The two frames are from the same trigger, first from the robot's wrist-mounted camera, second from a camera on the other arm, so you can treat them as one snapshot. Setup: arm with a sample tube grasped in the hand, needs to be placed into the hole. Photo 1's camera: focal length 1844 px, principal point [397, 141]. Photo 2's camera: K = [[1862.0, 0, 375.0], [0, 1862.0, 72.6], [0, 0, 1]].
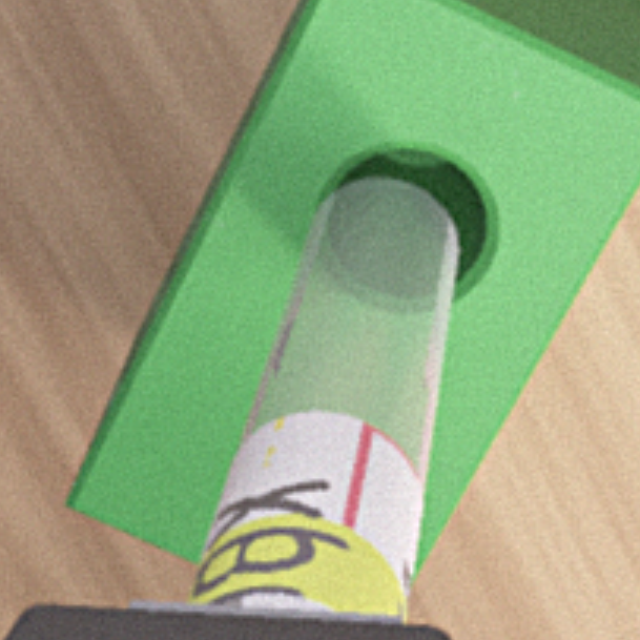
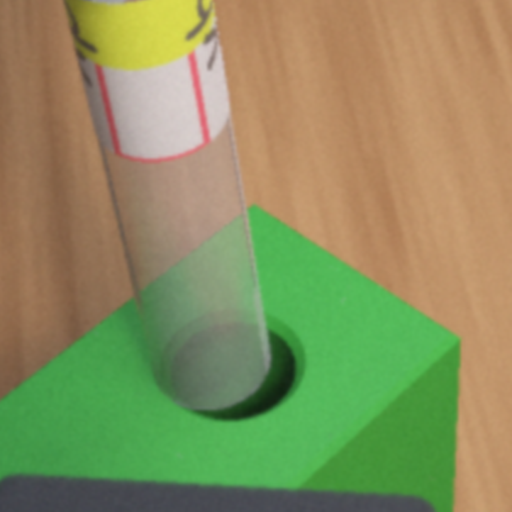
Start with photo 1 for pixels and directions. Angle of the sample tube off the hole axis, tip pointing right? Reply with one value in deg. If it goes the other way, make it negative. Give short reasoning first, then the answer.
Tip at [383, 243]
50 mm back along its center line: [333, 457]
If it were straight, that would be at [356, 432]
The difference has a component of 20.2 px left
At about 10.01 px/mm, that's 20.2 / 10.01 = 2.0 mm
Its rear end leans asin(2.0 / 50) = 2° that way, so its tip points right
So: +2
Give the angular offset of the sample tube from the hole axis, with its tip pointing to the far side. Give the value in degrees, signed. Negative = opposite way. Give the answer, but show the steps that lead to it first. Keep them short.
If it were straight, the sample tube would be seen about 22° from end-on
It's seen about 26° from end-on
Its rear end leans 26 - 22 = 4° to the far side, so its tip points to the near side
So: -4
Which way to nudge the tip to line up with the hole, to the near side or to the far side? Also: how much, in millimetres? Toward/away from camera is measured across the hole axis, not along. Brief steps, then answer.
Photo 1: tip at [383, 243], hole at [406, 228]
Photo 2: tip at [212, 365], hole at [233, 363]
Let g be the gap along the axis, d the offset away from photo 1's camera, and s the offset to the right in photo 1
s ≈ -2.7 mm
In photo 1 it looks 2.2 mm out along the axis: 0.37 g + 0.93 d + 0.01 s = 2.2
In photo 2 it looks 0.1 mm out along the axis: 0.64 g - 0.67 d - 0.37 s = 0.1
Solving: g = 0.8 mm, d = 2.1 mm
So: 2.1 mm to the near side
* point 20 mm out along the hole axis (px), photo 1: [399, 292]
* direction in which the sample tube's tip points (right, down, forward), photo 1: [0.09, -0.38, 0.92]
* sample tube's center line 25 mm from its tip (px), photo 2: [191, 263]
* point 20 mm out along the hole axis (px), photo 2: [226, 278]
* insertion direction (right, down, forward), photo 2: [0.00, 0.75, 0.66]
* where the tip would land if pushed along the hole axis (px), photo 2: [212, 368]
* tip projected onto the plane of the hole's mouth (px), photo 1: [383, 241]
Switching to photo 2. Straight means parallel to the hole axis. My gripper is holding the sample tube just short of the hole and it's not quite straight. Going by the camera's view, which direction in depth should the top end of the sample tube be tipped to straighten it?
Away from the camera
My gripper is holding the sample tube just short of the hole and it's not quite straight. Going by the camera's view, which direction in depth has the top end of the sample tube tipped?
Toward the camera
